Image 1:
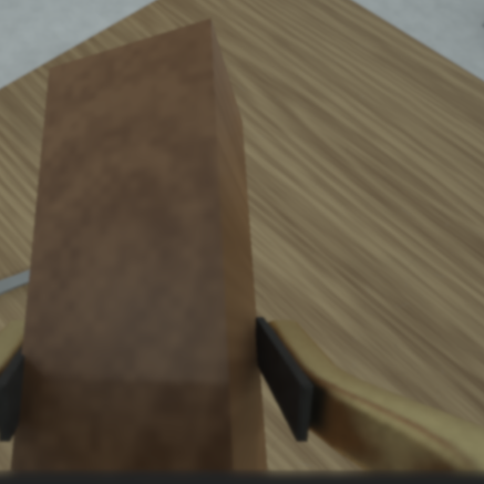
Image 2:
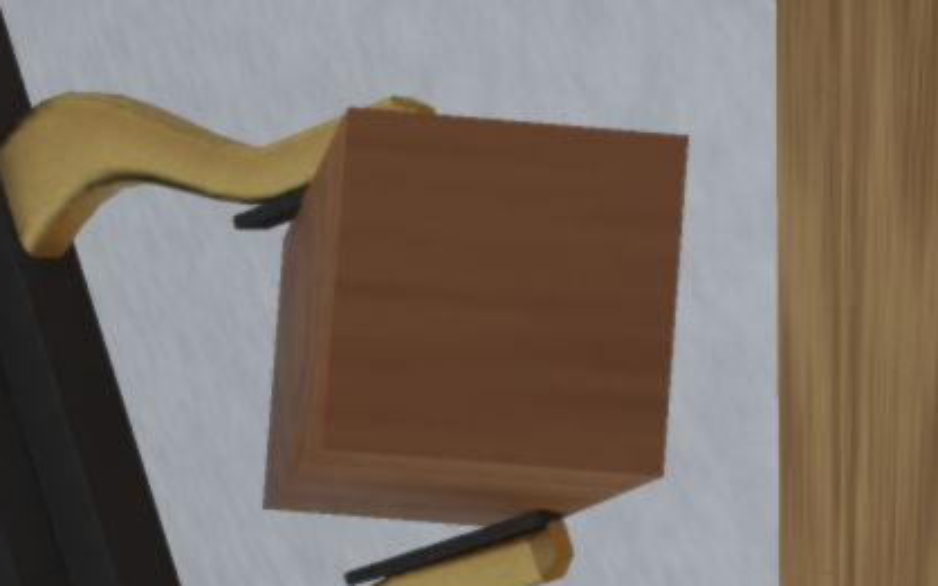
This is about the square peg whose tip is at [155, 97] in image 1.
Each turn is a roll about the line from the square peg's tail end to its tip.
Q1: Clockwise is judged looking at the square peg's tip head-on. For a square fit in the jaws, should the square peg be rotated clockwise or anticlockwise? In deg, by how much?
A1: Anticlockwise, 22°
